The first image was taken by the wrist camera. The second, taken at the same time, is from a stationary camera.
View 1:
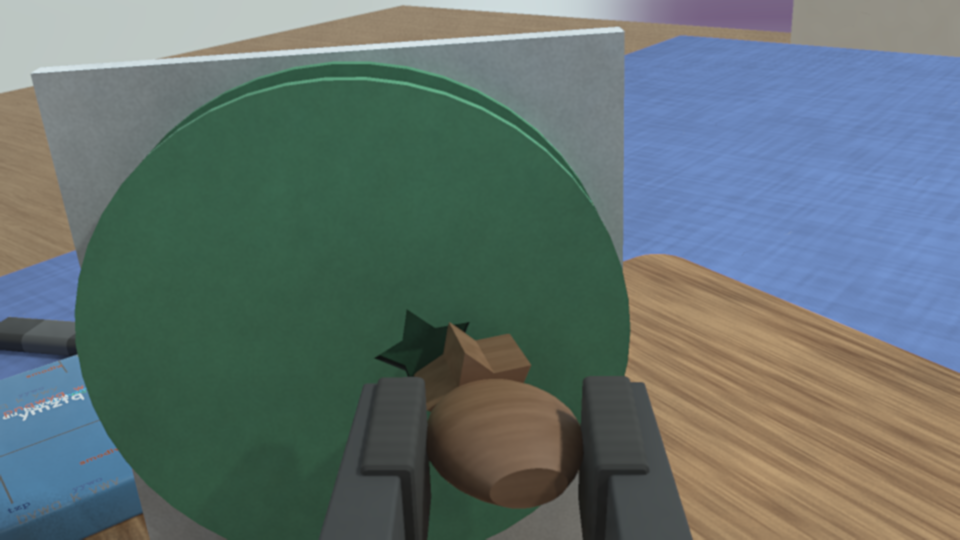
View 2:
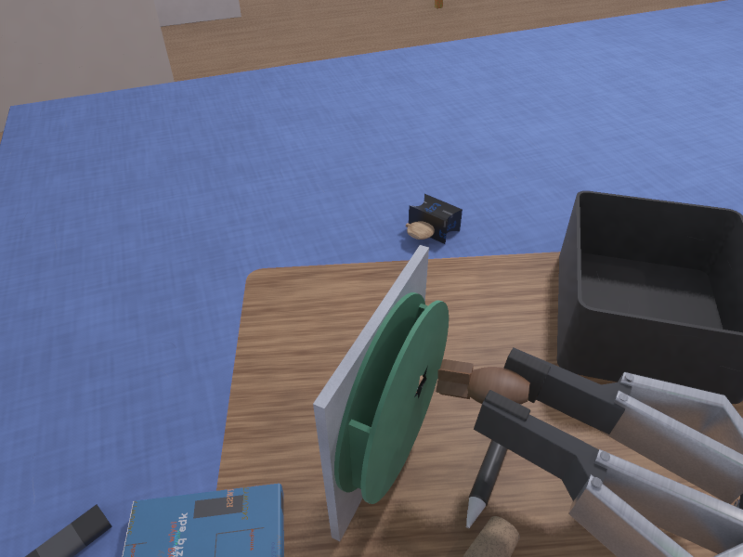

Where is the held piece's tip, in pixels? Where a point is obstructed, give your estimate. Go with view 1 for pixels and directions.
(467, 366)
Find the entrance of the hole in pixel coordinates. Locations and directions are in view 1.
(428, 353)
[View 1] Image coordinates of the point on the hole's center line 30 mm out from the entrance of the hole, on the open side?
(430, 440)
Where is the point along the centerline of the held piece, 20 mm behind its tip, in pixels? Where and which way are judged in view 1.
(489, 410)
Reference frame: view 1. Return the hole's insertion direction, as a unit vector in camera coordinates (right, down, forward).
[-0.07, -0.41, 0.91]
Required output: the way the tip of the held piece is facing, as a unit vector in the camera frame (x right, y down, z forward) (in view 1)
[-0.20, -0.28, 0.94]
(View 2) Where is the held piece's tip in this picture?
(439, 377)
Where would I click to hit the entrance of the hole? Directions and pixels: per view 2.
(421, 383)
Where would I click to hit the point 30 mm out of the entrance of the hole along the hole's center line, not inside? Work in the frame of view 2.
(475, 403)
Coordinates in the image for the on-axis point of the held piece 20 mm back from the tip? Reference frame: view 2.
(476, 383)
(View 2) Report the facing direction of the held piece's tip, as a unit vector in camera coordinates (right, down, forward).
[-0.95, -0.10, 0.31]
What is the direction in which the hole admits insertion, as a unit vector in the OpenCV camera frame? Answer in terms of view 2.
[-0.90, -0.29, 0.33]
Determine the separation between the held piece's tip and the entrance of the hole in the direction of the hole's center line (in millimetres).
7.6
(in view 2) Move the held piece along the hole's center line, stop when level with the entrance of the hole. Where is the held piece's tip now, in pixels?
(426, 372)
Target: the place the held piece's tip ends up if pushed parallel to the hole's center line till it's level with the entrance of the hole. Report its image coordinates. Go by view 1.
(464, 347)
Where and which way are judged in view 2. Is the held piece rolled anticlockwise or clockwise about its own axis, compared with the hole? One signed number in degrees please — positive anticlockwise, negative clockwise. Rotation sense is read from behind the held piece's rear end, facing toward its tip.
-2
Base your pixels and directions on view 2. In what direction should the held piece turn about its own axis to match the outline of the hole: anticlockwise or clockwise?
Anticlockwise
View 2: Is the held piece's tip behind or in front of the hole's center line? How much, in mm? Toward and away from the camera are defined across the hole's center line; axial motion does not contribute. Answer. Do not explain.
3.9 mm behind
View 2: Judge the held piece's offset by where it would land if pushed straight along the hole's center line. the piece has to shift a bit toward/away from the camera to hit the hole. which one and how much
toward, 3.9 mm
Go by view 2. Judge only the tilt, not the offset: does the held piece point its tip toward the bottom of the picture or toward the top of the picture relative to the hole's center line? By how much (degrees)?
11 deg down
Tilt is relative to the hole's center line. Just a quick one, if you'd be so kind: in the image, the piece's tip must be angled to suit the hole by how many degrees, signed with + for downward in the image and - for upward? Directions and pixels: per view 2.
-11°
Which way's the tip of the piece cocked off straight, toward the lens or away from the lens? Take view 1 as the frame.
Away
